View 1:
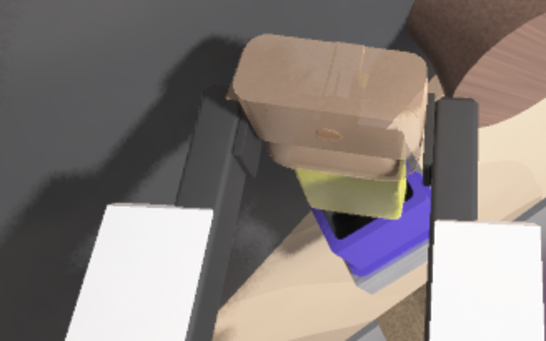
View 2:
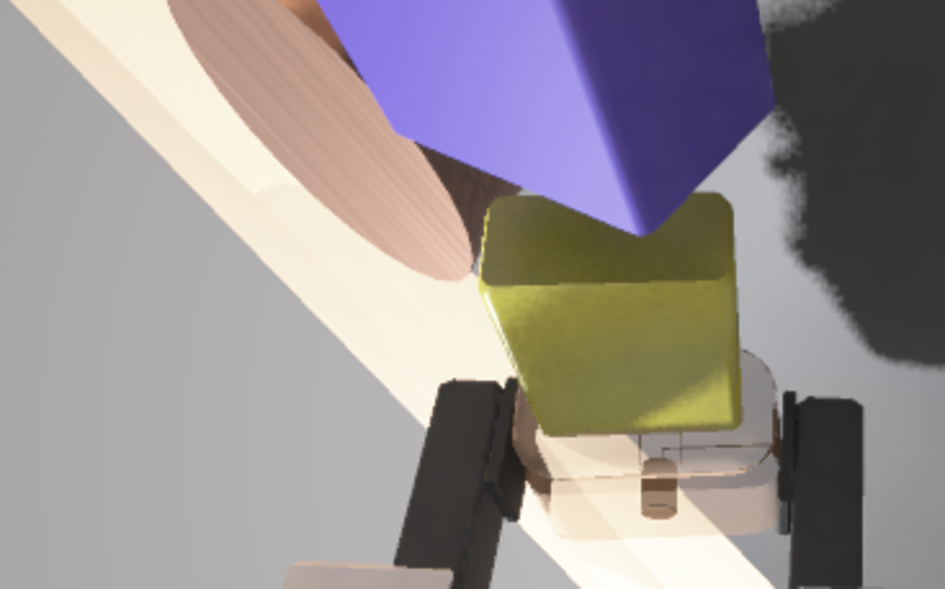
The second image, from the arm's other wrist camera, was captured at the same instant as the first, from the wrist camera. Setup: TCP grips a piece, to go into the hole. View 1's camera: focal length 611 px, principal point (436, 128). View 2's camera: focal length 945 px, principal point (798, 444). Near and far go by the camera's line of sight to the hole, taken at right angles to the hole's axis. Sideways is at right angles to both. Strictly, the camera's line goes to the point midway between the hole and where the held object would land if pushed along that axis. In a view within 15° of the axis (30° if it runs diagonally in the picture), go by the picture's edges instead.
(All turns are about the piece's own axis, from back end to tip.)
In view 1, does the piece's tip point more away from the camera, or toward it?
Away
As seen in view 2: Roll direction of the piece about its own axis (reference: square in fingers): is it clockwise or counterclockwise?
Counterclockwise
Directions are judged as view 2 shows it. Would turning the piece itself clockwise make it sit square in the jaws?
Yes
